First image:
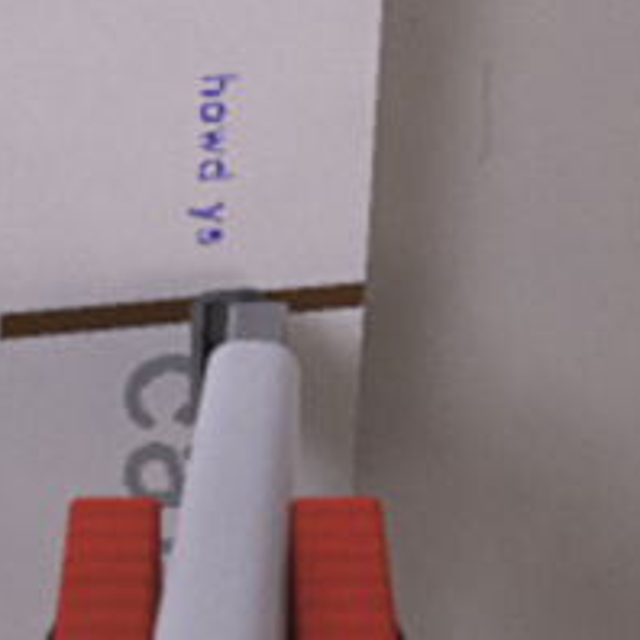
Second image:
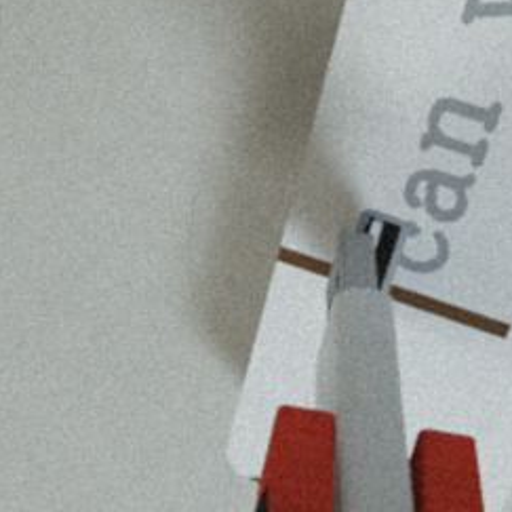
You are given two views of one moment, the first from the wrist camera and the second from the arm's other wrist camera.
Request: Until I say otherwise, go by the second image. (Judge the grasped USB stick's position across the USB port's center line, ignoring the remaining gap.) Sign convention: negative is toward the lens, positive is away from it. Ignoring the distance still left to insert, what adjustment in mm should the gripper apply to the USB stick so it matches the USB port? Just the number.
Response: -0.9

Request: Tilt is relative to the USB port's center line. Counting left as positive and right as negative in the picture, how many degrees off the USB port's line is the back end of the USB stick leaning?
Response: -16°

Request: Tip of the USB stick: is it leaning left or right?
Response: Left.

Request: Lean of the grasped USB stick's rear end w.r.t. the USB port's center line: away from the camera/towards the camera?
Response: Away

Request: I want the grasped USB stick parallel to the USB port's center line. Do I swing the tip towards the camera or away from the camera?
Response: Away

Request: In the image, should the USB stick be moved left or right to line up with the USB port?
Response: Right

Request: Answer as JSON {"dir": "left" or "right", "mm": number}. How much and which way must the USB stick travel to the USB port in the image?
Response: {"dir": "right", "mm": 3.0}

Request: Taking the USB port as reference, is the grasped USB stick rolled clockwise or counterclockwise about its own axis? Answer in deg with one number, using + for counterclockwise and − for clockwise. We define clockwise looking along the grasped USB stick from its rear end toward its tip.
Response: 2

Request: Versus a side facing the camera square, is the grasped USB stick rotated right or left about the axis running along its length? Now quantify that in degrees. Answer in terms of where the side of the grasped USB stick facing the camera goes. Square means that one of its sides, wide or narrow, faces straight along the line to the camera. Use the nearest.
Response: 13 degrees right

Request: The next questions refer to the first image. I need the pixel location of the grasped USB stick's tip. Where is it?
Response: (264, 360)

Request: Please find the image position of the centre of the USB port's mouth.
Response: (227, 356)

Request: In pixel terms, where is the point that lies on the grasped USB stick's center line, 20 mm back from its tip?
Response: (247, 490)

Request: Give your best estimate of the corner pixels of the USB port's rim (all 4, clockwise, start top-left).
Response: (203, 301), (254, 297), (250, 408), (200, 413)

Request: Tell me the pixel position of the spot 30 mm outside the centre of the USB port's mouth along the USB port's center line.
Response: (303, 591)

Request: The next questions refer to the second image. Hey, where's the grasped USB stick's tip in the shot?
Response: (349, 262)

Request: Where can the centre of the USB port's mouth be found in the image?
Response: (374, 254)

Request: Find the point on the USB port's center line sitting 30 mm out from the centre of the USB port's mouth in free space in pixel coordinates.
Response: (322, 419)

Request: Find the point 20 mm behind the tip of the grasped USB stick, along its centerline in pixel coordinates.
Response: (355, 386)

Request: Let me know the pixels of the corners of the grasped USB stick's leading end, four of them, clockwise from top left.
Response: (341, 229), (373, 233), (356, 292), (325, 289)

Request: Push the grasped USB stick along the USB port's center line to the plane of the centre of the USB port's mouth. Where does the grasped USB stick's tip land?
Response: (352, 251)

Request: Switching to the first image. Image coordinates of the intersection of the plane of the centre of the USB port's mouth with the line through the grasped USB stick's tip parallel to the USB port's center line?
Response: (259, 345)
